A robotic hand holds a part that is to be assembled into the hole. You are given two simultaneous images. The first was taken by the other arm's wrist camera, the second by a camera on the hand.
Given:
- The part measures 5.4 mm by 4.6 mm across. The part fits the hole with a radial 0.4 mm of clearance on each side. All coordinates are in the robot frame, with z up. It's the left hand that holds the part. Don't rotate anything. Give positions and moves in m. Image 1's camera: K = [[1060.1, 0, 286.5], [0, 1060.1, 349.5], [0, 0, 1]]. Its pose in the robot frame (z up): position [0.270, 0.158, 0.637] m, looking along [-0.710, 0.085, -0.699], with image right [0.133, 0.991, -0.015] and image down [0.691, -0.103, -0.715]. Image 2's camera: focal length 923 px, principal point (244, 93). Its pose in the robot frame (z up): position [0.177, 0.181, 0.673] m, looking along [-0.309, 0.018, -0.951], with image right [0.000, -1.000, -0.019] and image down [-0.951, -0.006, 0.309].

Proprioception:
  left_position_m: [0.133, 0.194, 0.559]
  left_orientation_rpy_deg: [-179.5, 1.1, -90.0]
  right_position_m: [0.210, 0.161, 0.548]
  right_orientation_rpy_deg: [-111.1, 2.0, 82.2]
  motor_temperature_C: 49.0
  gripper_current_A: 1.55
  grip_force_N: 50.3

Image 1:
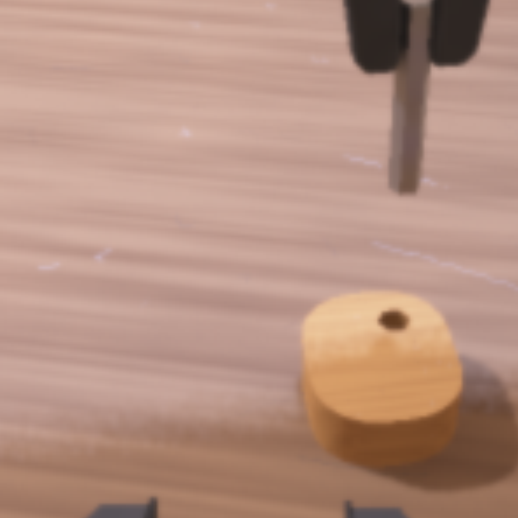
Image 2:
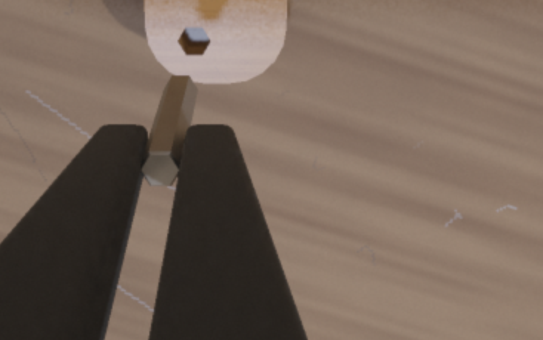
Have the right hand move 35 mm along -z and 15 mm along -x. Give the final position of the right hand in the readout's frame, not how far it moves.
[0.195, 0.161, 0.513]
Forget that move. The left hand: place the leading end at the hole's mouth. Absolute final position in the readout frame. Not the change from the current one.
[0.133, 0.194, 0.530]
